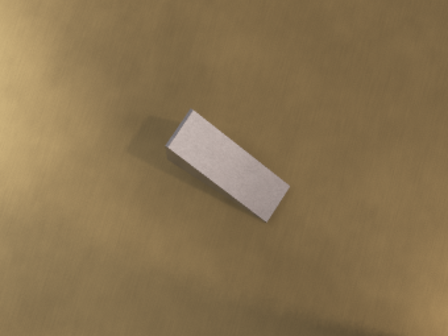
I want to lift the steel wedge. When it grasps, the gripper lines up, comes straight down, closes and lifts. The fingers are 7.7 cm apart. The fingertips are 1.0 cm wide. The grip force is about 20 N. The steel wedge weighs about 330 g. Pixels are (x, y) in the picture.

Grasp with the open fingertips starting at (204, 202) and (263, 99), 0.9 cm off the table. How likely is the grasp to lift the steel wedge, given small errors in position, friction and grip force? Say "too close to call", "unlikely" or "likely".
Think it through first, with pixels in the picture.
Way in: clear.
The fingers overlap it by 1.5 cm from their tips.
Width at the pads: 2.7 cm
Once gripped, the pads press on it head-on.
Weight: about 330 g
Center of mass: (214, 159), 0.7 cm horizontally from the middle of where it's gripped
The pads can hold that.
Answer: likely
